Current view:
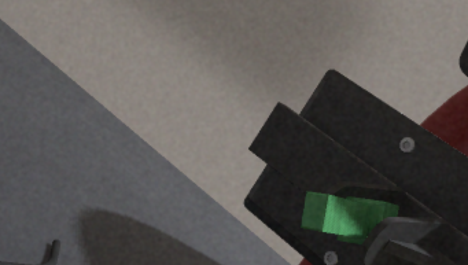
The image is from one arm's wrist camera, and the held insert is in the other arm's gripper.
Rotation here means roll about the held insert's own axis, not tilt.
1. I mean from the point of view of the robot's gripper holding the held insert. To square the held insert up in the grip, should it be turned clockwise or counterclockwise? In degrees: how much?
26° counterclockwise

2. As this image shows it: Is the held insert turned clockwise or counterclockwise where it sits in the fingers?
Counterclockwise

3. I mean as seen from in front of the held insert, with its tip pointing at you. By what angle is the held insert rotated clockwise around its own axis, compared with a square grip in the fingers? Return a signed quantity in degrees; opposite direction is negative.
-26

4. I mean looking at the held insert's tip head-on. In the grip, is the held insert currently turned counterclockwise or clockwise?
Counterclockwise

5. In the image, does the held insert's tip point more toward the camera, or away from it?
Toward
